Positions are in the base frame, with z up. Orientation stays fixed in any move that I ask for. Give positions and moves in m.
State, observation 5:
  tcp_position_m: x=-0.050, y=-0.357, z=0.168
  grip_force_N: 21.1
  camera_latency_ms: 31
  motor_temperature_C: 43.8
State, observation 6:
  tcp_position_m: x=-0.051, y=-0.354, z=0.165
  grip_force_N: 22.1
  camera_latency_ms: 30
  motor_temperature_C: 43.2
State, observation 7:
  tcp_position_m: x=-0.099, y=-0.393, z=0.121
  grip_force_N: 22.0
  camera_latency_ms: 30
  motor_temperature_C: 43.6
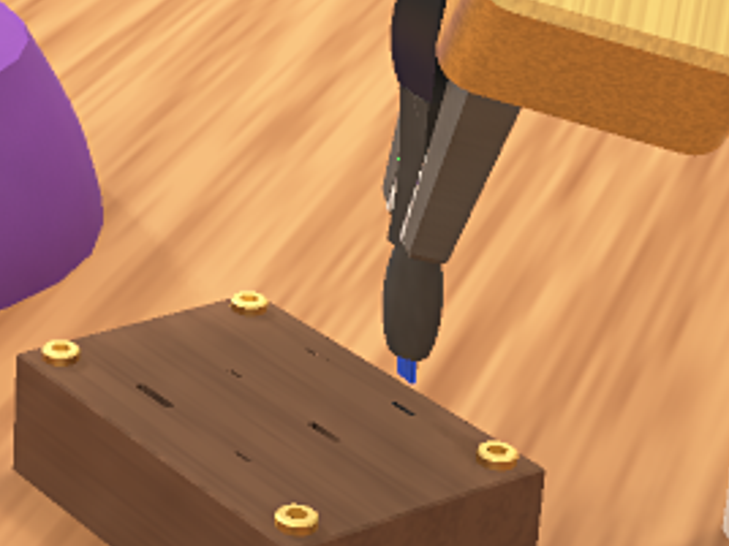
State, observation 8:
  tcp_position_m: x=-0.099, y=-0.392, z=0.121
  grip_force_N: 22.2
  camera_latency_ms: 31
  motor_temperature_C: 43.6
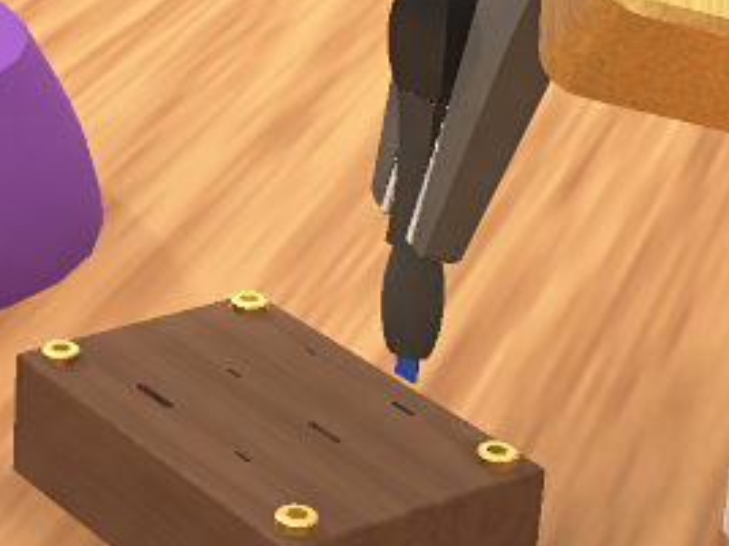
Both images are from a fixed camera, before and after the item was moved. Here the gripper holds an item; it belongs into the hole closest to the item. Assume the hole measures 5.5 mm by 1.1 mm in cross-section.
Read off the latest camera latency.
31 ms
